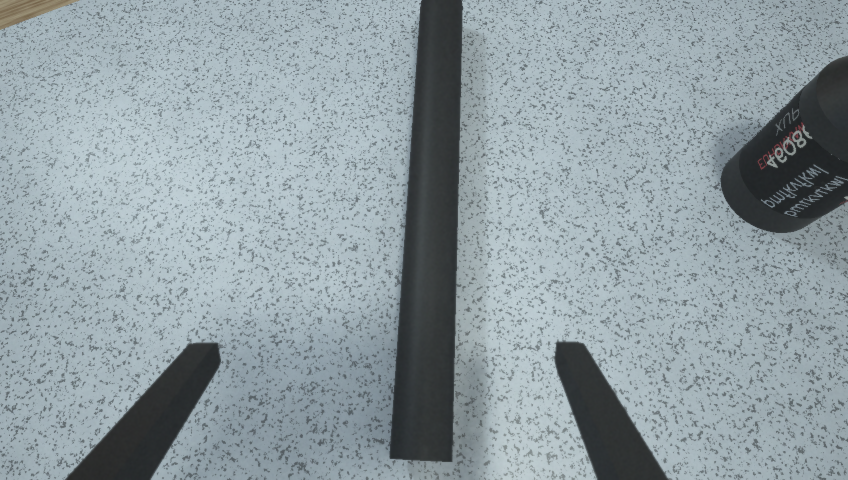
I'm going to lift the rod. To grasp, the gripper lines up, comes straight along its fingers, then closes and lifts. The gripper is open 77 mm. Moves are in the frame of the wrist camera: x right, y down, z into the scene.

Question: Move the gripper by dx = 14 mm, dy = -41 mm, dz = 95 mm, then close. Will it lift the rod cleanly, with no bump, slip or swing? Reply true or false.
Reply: true

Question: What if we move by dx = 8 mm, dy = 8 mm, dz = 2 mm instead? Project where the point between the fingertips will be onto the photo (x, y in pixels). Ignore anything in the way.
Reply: [420, 385]

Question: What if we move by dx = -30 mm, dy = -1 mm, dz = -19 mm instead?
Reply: [221, 365]

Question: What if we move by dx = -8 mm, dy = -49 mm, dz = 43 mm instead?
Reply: [372, 165]

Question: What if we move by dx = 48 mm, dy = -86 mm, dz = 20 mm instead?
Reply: [570, 14]

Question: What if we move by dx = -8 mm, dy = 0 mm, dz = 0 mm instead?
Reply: [353, 351]

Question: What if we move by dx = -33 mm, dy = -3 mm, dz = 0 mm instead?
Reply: [243, 336]

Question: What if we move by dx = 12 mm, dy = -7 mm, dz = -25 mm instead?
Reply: [444, 342]

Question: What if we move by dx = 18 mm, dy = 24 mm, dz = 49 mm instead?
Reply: [452, 391]
